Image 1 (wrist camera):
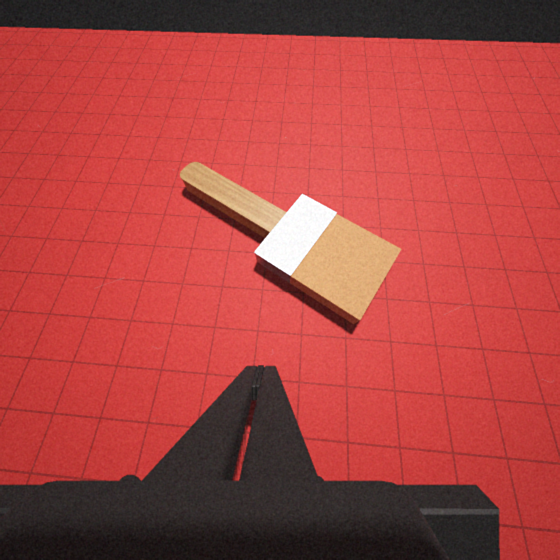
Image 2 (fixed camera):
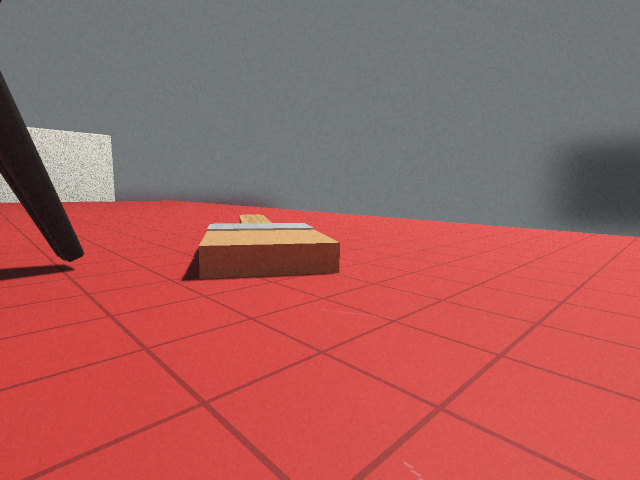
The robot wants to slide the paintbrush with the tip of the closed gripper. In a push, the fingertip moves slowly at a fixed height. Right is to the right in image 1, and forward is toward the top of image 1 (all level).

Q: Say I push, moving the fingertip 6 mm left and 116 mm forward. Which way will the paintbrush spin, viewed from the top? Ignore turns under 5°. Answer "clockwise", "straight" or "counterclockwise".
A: clockwise

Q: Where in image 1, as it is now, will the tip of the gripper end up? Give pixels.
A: (257, 195)

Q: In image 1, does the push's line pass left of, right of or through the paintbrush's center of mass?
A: Left of it

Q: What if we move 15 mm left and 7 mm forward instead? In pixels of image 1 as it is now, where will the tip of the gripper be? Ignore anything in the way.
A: (233, 356)

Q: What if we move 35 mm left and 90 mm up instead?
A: (7, 373)

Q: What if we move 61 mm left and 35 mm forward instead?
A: (158, 306)

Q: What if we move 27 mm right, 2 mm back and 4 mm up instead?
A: (313, 375)
